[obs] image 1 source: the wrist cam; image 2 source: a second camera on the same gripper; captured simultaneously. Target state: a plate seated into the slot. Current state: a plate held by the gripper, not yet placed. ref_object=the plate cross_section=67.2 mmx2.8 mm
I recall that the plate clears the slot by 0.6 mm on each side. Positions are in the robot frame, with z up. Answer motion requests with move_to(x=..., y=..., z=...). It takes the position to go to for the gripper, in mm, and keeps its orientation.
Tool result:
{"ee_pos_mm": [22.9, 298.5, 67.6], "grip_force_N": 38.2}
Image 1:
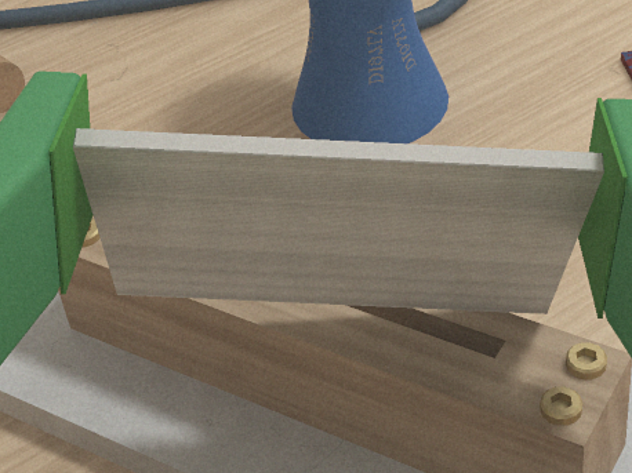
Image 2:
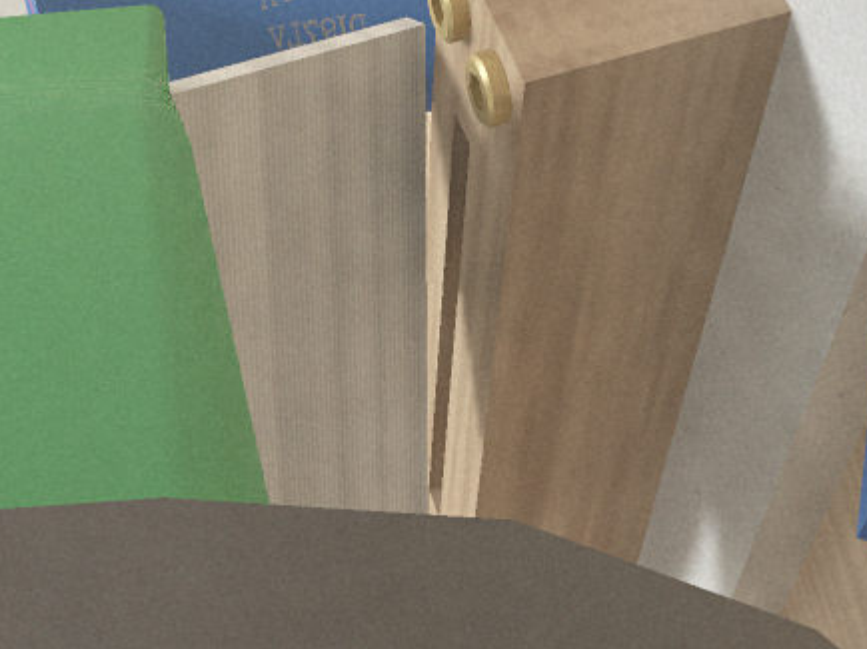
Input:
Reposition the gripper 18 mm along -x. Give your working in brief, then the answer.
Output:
Now at [22.9, 298.5, 67.6]
Move by [-18.0, 0.0, 0.0]
x: 22.9 - 18.0 = 4.9
y: 298.5 + 0.0 = 298.5
z: 67.6 + 0.0 = 67.6
Final answer: move_to(x=4.9, y=298.5, z=67.6)
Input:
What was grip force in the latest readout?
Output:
38.2 N
